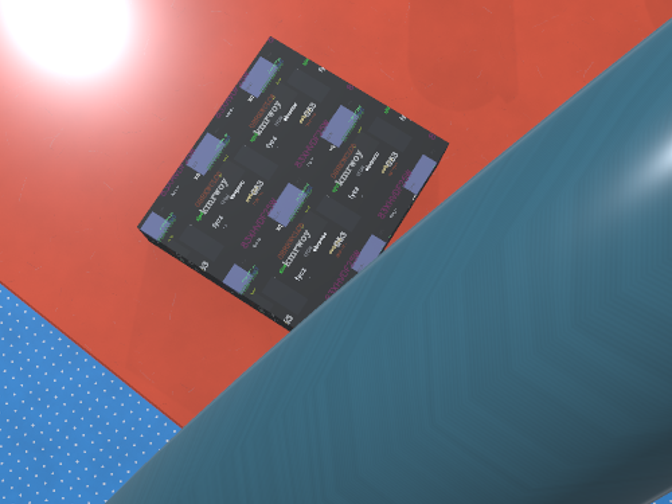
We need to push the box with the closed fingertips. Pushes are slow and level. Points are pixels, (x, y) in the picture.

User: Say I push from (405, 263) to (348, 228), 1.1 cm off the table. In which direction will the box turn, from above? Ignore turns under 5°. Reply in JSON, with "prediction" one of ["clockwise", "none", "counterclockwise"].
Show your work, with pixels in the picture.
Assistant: In the picture, it goes mostly left.
The center of mass is at (295, 193). Projected to the push's height, it's at (295, 198).
The push's line passes through the center of mass.
Pushing left, through the center of mass, slides it with almost no turn.
Answer: {"prediction": "none"}
